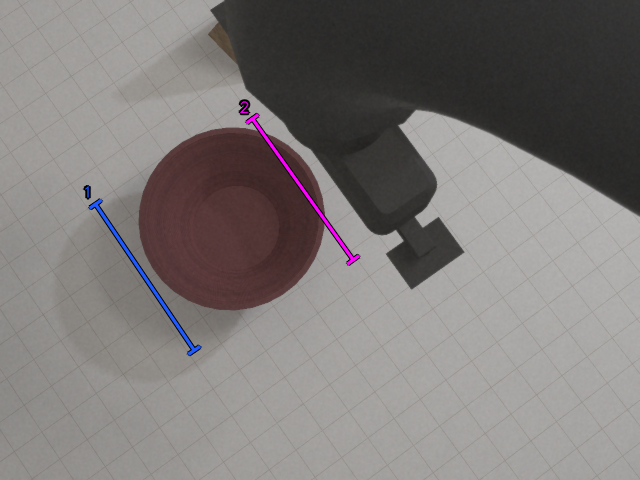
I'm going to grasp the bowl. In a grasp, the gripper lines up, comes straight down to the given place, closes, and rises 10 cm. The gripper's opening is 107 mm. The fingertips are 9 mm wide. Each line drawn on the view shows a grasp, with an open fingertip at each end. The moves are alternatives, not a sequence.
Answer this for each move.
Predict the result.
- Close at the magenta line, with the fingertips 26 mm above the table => It slips out as the fingers close.
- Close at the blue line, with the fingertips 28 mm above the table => The fingers miss it, and close on air.
